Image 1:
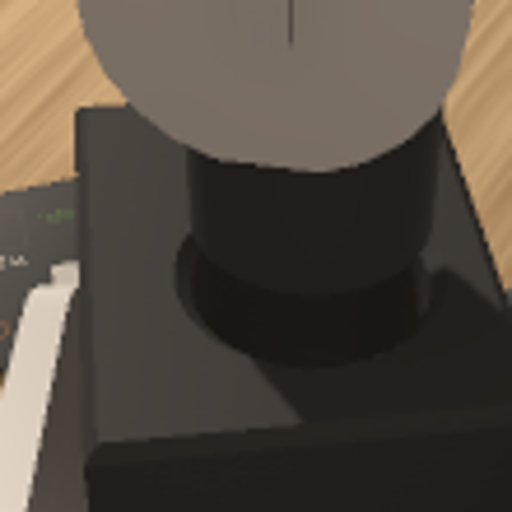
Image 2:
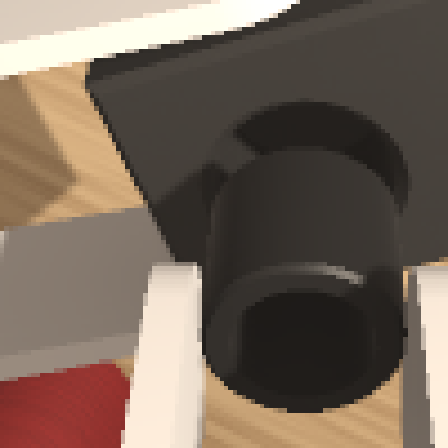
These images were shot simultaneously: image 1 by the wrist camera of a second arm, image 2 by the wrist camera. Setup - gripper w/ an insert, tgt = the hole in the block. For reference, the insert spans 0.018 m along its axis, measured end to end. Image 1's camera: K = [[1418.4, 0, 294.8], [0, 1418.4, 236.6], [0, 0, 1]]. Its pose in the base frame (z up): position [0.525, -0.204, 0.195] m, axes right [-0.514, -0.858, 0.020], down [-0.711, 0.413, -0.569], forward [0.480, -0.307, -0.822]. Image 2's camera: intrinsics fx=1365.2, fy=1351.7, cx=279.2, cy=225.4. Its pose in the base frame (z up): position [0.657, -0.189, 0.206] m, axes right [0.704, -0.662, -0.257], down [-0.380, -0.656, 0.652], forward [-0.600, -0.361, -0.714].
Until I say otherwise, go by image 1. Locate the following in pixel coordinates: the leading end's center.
(311, 210)

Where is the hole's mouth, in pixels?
(310, 269)

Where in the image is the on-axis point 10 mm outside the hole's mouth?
(312, 169)

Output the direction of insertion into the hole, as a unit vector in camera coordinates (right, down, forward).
[-0.01, 0.75, 0.66]

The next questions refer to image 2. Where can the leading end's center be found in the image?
(304, 223)

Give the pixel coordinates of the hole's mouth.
(304, 187)

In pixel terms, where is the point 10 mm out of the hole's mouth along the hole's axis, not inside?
(304, 248)

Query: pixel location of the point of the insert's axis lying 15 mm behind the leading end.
(303, 325)

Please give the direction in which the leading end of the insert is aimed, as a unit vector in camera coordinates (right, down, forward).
[0.02, -0.62, 0.78]

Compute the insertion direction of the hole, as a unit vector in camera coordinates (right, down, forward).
[0.02, -0.62, 0.78]

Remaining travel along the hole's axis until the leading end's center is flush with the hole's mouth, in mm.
6 mm

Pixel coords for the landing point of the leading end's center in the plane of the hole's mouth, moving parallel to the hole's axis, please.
(304, 187)

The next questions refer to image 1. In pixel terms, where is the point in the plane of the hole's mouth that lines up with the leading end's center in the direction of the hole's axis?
(310, 269)

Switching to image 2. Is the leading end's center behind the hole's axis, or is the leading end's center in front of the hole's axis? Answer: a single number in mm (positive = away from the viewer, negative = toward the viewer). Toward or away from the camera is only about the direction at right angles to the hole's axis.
0
